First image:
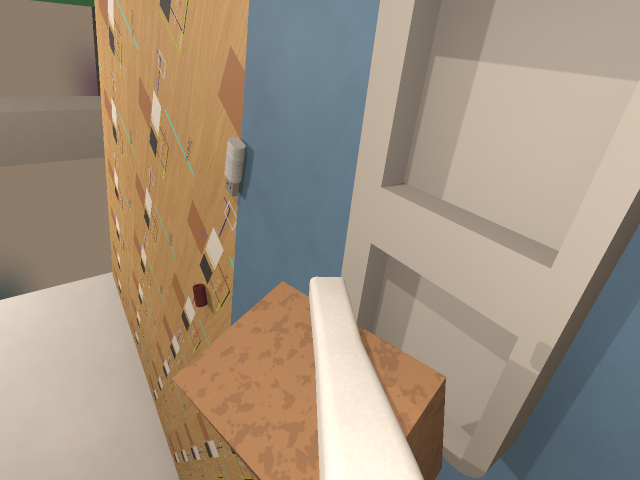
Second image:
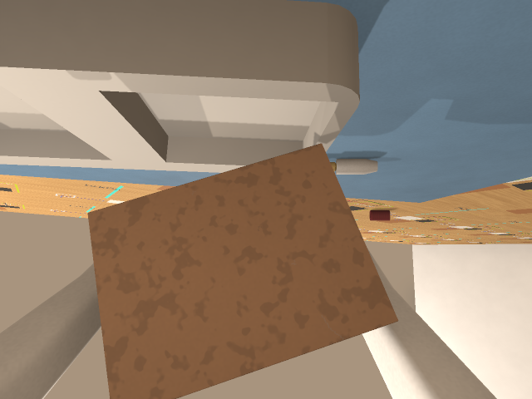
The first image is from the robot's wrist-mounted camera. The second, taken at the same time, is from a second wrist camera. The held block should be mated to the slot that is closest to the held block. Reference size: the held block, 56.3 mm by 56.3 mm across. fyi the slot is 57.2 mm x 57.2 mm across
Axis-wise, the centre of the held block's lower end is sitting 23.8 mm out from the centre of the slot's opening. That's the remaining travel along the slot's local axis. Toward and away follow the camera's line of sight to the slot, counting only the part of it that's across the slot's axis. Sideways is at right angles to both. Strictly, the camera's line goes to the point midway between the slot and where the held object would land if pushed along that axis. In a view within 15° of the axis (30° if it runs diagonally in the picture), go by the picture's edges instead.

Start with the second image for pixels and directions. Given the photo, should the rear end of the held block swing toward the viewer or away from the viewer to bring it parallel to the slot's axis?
Away

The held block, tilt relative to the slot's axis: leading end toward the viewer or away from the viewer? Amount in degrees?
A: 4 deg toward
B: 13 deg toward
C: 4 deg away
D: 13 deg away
D

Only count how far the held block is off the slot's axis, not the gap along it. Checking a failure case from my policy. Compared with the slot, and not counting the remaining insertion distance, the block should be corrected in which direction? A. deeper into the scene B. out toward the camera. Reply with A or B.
B

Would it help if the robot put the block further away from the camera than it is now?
No
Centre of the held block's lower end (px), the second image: x=226, y=212
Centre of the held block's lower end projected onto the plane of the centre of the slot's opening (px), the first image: x=411, y=345

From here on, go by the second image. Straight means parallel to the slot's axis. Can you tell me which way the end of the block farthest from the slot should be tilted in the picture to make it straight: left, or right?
Left

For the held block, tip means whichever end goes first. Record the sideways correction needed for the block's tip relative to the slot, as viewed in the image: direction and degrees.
Right, 18°
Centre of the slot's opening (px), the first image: x=413, y=347
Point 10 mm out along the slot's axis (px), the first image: x=394, y=359
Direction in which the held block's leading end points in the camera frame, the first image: [0.66, -0.57, 0.49]
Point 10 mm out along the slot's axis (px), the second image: x=228, y=169
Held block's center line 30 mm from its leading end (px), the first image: x=298, y=453
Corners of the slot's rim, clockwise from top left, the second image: x=98, y=90, x=340, y=102, x=302, y=167, x=166, y=162
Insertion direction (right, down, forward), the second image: [0.03, -0.98, 0.18]
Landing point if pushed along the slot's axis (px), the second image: x=230, y=141
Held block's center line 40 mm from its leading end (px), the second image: x=263, y=344

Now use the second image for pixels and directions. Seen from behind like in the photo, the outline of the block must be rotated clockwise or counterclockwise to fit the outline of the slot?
clockwise

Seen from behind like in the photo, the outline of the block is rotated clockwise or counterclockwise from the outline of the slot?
counterclockwise
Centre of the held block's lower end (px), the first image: x=362, y=374
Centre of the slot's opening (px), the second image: x=229, y=140

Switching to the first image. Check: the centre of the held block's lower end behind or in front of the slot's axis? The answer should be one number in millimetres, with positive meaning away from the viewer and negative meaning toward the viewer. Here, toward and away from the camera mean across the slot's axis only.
0.6

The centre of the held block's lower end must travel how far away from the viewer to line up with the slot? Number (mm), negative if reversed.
-0.6
